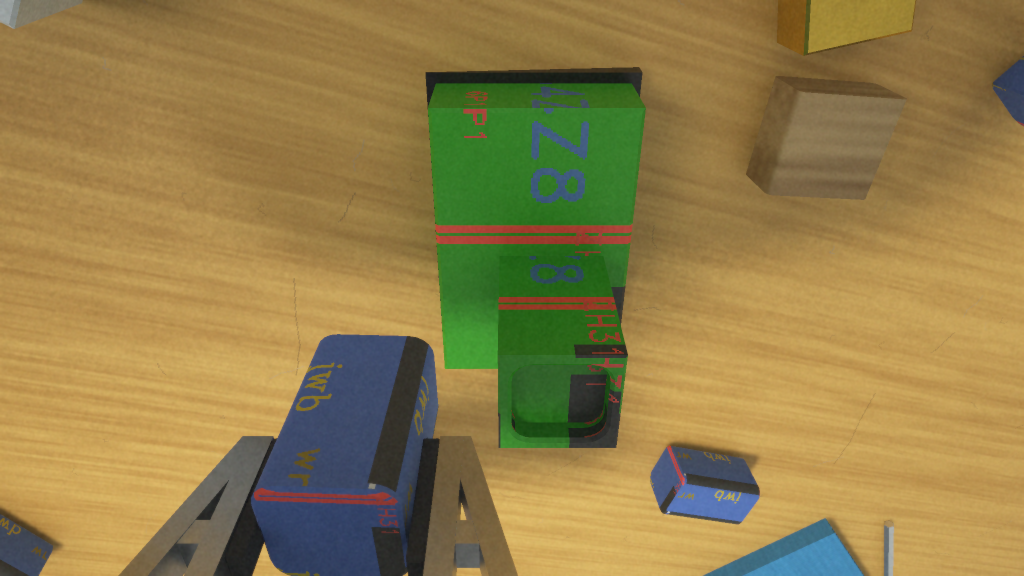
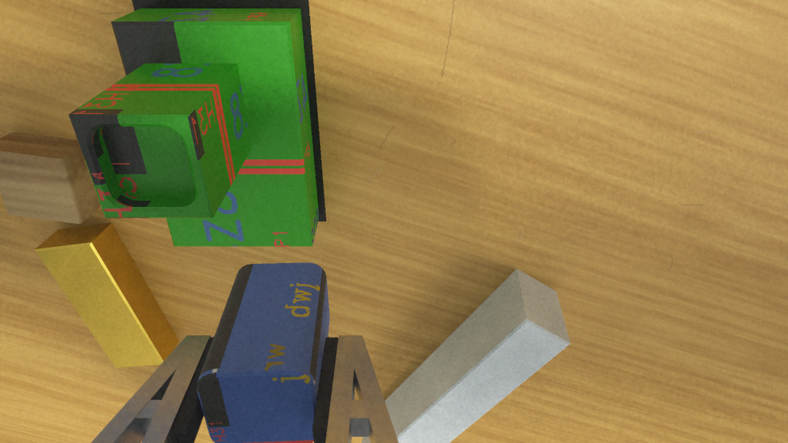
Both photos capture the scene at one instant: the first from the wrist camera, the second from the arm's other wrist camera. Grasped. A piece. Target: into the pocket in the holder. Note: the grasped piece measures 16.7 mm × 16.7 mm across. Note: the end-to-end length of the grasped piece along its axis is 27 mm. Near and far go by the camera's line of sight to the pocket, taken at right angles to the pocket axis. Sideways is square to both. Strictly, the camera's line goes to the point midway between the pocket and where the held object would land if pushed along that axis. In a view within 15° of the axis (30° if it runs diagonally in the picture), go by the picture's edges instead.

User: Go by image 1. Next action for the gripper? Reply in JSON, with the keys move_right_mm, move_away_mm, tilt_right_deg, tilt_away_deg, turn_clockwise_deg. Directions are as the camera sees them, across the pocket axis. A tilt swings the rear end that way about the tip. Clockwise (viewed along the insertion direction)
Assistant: {"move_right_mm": 29.5, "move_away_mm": 17.8, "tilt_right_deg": 2, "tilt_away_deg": -2, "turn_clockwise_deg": 0}

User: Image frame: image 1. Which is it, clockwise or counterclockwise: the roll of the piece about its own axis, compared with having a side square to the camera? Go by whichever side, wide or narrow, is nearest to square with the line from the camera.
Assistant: Counterclockwise
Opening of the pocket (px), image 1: x=560, y=405
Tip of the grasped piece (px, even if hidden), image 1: x=380, y=377
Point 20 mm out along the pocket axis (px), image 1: x=568, y=491
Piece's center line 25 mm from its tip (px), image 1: x=337, y=522
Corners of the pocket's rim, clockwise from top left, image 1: x=511, y=367, x=612, y=367, x=604, y=440, x=511, y=440
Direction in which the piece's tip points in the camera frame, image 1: [0.04, -0.57, 0.82]
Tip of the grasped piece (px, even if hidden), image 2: x=285, y=297
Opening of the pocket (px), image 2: x=144, y=170
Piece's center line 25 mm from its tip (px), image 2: x=262, y=402
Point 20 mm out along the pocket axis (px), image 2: x=94, y=224
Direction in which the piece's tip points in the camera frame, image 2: [-0.04, -0.51, 0.86]
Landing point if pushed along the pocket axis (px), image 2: x=297, y=250
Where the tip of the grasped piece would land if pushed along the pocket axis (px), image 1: x=395, y=317

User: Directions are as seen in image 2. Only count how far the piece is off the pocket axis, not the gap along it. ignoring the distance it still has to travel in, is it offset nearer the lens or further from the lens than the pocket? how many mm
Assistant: further from the lens, 1.4 mm

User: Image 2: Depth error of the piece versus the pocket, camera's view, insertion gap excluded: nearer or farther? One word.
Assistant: farther
